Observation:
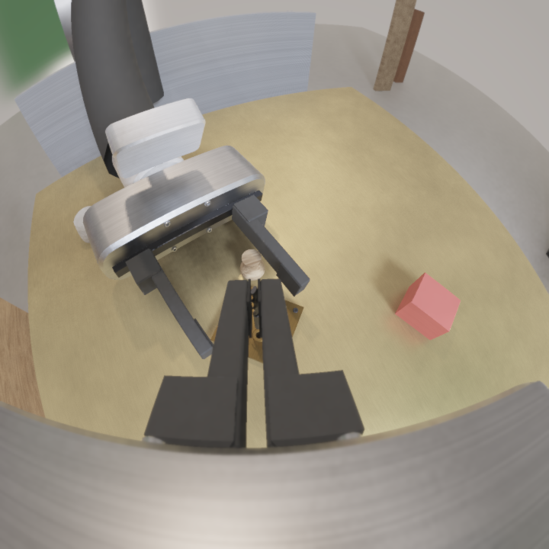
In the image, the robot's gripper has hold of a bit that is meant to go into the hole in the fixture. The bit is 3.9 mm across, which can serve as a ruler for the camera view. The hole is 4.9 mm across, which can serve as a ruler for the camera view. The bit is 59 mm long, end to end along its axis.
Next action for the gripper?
It's lined up and straight, so guide it straight in.
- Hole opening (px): [259, 335]
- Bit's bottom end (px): [258, 326]
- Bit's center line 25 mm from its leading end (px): [256, 314]
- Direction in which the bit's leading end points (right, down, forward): [-0.03, 0.44, 0.90]
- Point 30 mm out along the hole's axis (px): [258, 323]
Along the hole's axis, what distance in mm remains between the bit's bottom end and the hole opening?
Hard to tell from nearly end-on: roughly 15 to 35 mm. A look from the side would help.
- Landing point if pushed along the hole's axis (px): [259, 334]
